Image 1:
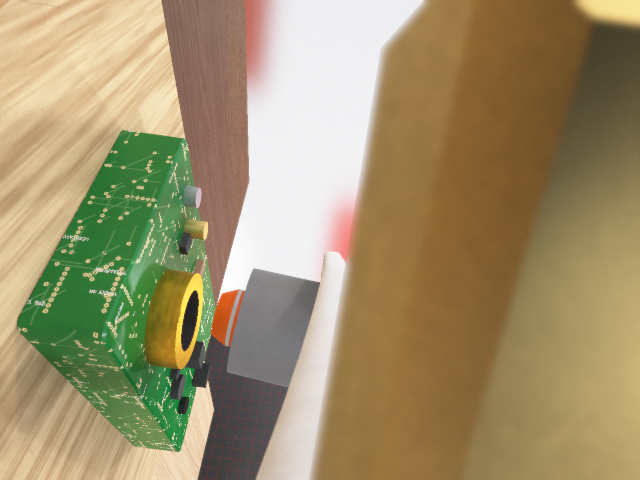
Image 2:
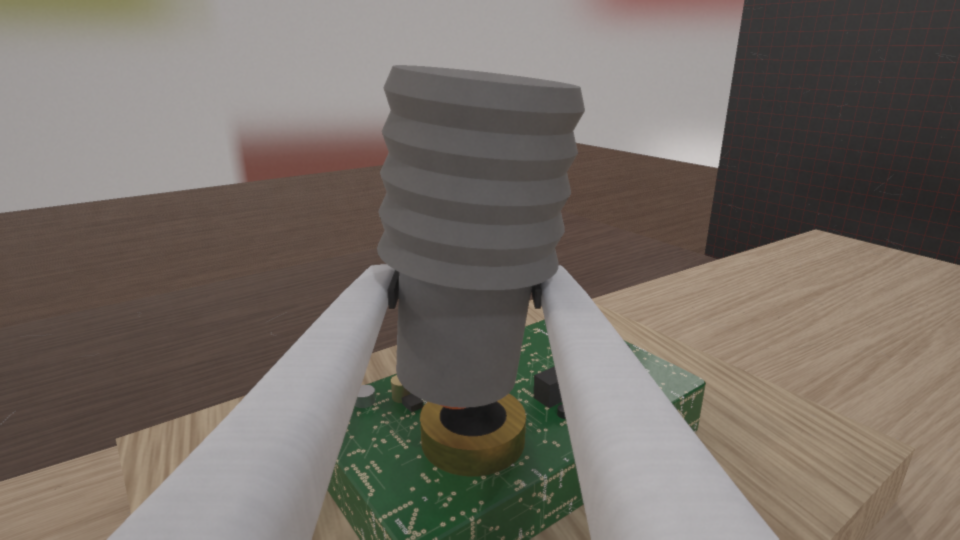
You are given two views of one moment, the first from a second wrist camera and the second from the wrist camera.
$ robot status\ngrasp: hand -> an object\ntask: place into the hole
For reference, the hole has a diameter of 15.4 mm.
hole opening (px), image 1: x=190, y=320
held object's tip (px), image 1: x=217, y=313
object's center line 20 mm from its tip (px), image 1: x=294, y=331
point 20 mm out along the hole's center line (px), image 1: x=266, y=330
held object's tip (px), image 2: x=454, y=394
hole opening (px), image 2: x=473, y=414
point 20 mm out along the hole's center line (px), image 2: x=472, y=340
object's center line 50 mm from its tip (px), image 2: x=476, y=178
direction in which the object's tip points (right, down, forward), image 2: [-0.11, 0.92, 0.37]
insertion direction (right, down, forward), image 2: [0.00, 0.93, 0.37]
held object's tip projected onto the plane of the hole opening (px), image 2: x=454, y=421
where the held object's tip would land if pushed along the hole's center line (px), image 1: x=188, y=309

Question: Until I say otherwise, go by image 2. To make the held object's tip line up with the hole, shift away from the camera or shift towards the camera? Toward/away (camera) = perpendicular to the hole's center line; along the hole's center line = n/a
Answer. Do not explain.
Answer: away

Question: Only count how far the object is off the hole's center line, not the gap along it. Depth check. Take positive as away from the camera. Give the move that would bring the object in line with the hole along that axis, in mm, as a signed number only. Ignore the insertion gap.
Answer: +2.4

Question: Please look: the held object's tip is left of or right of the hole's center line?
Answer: left

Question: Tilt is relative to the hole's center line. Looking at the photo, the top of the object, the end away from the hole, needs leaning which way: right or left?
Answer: left

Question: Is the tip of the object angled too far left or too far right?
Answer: Too far left

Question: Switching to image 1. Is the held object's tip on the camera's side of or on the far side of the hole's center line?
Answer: camera's side

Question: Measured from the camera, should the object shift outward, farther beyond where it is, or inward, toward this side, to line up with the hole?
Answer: Outward
